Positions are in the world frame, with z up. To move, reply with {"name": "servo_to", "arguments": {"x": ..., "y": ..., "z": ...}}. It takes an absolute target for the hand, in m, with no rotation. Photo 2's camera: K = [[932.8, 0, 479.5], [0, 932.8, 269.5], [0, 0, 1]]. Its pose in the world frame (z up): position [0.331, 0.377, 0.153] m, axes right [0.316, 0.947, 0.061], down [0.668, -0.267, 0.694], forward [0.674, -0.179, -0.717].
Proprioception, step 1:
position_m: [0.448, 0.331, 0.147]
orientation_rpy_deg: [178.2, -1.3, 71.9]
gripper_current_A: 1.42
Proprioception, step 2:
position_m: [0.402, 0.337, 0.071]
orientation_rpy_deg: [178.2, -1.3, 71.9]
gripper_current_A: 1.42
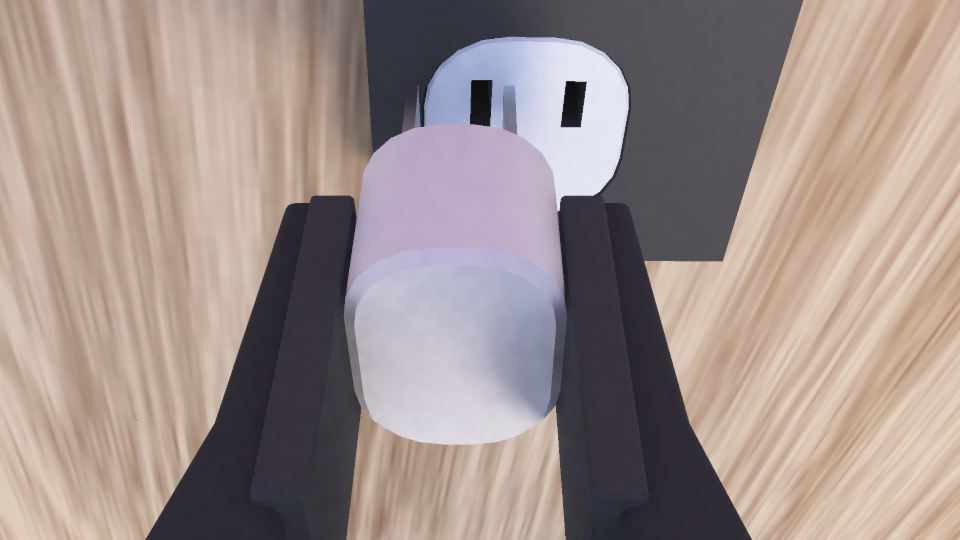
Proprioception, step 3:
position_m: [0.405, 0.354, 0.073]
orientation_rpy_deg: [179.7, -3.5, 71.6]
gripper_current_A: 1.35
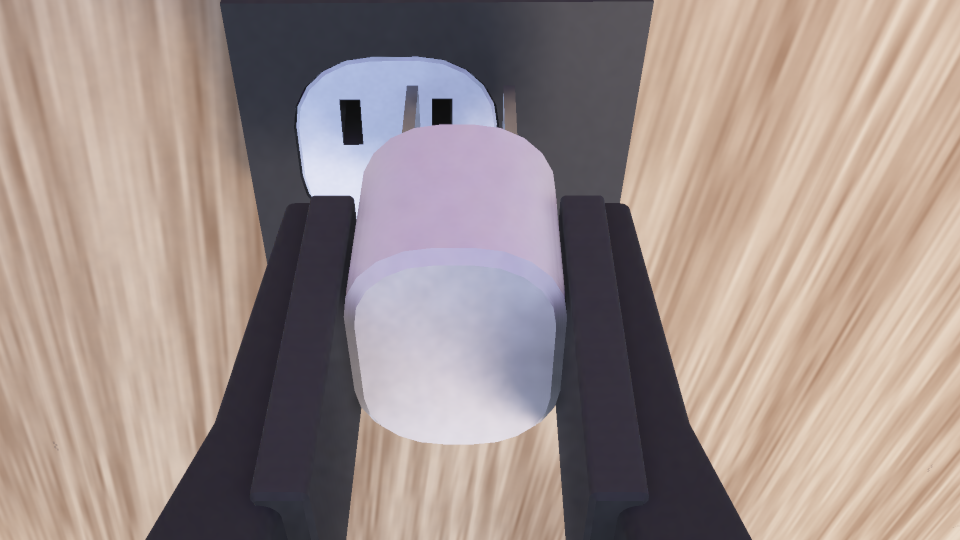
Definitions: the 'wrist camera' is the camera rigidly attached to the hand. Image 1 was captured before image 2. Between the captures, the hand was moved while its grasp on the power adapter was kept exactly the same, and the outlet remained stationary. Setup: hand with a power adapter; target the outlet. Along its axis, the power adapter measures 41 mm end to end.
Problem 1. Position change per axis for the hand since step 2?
[0.003, 0.017, 0.002]
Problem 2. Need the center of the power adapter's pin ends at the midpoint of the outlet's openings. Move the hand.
{"name": "servo_to", "arguments": {"x": 0.407, "y": 0.344, "z": 0.069}}
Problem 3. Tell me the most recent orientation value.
[179.7, -3.5, 71.6]
